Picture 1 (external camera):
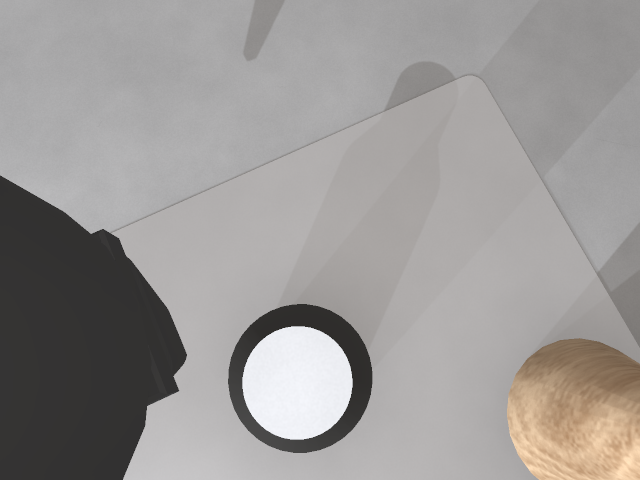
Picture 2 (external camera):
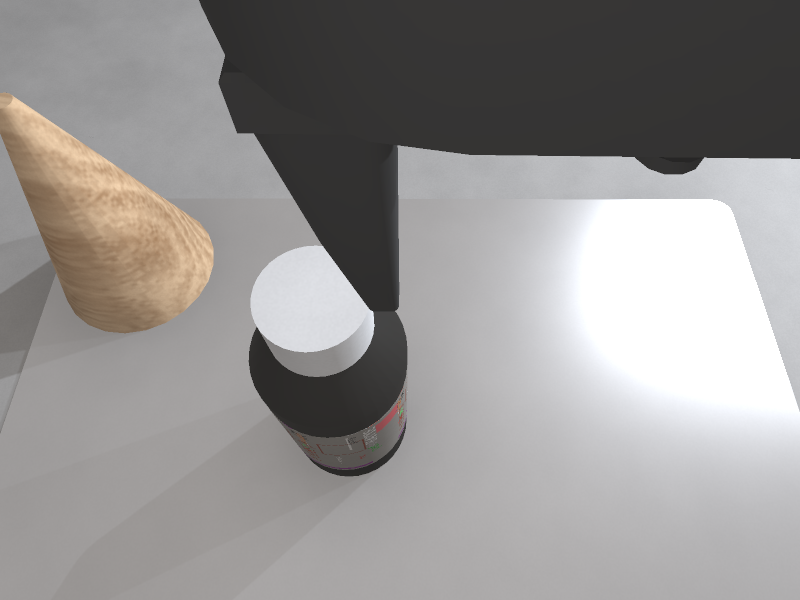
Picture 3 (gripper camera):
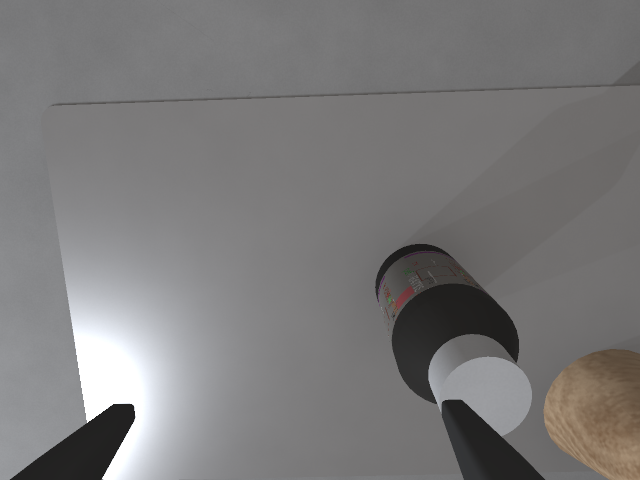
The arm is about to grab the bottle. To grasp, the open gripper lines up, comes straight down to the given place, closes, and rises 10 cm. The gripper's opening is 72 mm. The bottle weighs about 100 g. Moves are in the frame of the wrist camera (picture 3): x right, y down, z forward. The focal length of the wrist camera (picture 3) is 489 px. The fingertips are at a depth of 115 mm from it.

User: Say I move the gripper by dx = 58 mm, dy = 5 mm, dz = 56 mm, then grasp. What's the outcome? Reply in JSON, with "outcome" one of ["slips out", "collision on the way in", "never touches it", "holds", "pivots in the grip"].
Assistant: {"outcome": "holds"}

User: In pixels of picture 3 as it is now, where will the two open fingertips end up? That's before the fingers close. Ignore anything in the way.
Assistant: [361, 370] and [568, 367]

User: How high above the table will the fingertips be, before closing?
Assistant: 87 mm
